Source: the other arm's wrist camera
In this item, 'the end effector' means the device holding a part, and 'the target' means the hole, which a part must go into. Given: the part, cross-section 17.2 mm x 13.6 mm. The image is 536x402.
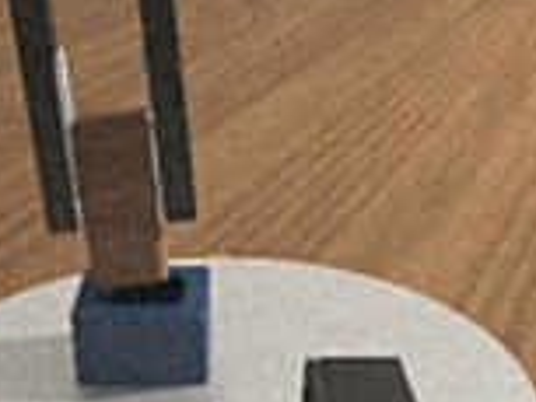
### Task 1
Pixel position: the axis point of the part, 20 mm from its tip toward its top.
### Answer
(120, 194)

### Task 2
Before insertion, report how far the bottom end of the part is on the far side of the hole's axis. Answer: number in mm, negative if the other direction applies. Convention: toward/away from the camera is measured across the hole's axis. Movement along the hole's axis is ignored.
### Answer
2.1

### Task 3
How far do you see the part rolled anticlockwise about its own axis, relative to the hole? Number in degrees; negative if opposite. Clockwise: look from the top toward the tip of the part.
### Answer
2

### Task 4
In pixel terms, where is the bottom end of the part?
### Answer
(131, 274)

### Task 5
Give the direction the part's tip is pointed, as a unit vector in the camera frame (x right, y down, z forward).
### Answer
[0.11, 0.89, 0.44]

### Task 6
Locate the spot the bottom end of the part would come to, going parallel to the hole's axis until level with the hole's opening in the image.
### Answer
(132, 286)

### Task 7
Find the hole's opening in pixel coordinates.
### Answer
(142, 289)

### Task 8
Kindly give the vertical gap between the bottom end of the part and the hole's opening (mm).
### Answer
3.2 mm

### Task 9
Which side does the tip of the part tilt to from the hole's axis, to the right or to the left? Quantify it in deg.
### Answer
Right, 4°

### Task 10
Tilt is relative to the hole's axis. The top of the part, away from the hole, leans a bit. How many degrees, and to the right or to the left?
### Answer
4° to the left

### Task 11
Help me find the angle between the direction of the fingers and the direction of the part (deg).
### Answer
0°

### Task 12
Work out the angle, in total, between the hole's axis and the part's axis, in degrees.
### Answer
4°
